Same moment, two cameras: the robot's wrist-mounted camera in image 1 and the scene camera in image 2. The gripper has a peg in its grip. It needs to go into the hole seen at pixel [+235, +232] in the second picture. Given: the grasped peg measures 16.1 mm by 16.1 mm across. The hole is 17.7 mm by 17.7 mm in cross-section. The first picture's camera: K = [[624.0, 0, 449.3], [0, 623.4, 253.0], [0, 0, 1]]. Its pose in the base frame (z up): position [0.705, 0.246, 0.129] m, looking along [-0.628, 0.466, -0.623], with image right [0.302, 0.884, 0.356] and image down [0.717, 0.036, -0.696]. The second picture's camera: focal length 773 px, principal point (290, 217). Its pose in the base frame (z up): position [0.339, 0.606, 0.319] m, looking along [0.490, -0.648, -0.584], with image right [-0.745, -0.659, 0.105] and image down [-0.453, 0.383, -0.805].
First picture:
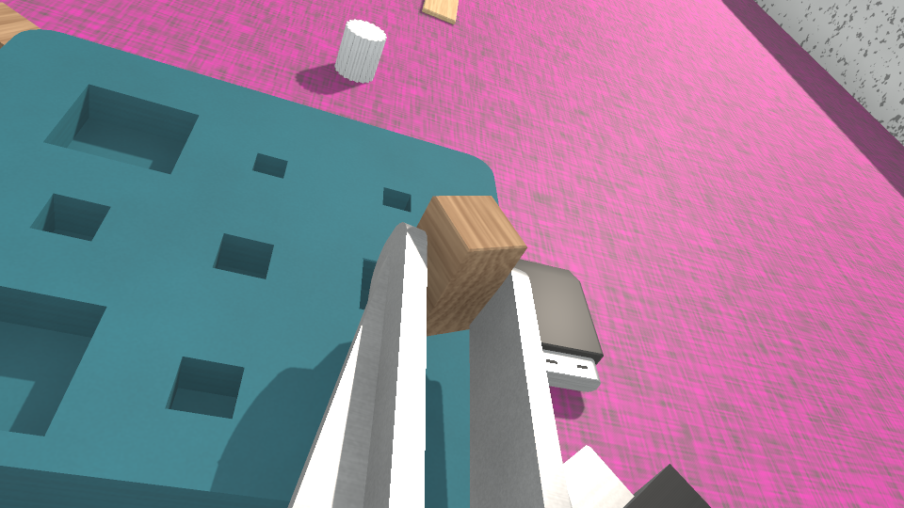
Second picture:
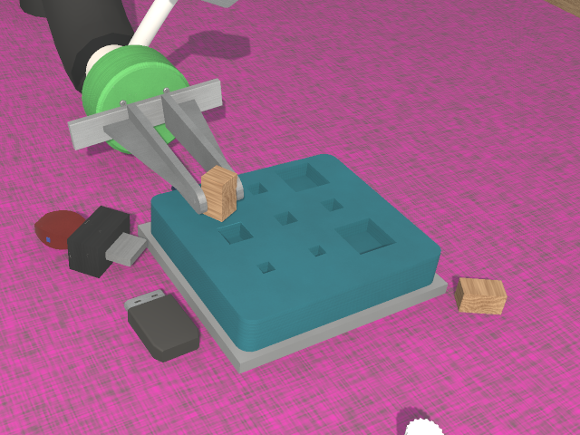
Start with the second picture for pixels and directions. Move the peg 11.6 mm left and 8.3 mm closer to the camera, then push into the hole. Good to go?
Not yet. That move goes the wrong way. Tilt the peg's tail end 3° right, pivoting on its bottom. Roll it 26° clockwise, as seen from its tail end. Shift the peg 11.6 mm right and 8.3 mm closer to the camera. Then push it straight in.

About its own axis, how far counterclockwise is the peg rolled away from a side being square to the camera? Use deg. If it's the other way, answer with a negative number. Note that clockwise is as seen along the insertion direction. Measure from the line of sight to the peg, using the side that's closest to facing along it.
-36

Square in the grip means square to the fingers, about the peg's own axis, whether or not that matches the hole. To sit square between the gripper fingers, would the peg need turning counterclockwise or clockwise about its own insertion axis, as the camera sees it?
Clockwise

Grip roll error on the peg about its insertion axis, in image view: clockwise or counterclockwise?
counterclockwise

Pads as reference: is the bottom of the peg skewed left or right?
left
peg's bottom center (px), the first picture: (428, 307)
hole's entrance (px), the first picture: (394, 289)
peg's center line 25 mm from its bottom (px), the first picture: (473, 234)
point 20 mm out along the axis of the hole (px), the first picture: (419, 235)
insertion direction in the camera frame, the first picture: [-0.36, 0.70, 0.62]
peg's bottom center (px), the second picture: (219, 211)
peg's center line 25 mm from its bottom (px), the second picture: (219, 180)
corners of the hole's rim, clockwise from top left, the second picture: (216, 228), (240, 221), (254, 236), (230, 244)
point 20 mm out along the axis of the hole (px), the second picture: (237, 207)
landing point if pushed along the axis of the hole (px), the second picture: (218, 223)
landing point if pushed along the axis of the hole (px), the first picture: (415, 332)

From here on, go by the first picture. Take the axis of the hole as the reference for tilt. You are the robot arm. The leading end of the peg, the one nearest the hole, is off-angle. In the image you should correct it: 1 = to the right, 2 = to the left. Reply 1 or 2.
1

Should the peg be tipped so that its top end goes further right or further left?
left
